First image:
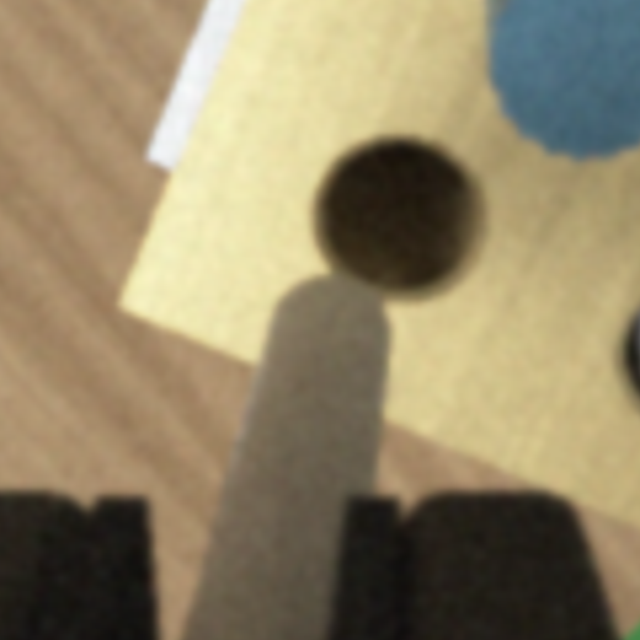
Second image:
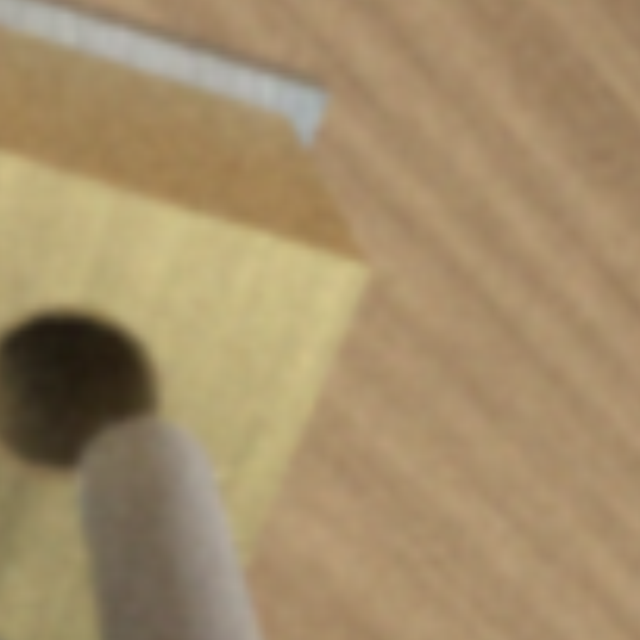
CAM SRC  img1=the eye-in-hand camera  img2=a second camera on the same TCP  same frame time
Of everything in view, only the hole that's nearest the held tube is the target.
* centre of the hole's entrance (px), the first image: [400, 221]
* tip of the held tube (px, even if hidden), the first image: [331, 329]
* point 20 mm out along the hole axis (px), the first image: [393, 320]
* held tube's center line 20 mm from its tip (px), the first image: [308, 448]
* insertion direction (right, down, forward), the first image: [-0.04, -0.47, 0.88]
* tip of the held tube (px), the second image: [143, 472]
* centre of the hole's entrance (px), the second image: [63, 396]
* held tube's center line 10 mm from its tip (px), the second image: [158, 545]
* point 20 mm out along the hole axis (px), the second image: [77, 513]
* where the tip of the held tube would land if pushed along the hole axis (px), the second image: [123, 370]
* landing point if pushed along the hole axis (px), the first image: [343, 238]
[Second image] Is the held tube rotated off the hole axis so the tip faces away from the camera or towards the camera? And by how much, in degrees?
2° towards
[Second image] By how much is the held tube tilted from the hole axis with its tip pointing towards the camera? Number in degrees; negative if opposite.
2
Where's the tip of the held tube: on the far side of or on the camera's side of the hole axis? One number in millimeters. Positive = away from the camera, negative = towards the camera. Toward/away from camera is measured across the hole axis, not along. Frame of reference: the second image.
-1
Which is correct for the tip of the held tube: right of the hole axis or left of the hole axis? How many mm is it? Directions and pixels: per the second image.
4 mm right
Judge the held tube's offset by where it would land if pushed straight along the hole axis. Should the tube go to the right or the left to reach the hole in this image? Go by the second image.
The left
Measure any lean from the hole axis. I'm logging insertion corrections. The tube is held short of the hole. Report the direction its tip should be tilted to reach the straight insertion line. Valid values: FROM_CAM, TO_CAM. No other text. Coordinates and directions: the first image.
TO_CAM
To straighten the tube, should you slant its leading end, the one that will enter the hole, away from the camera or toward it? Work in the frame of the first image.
toward
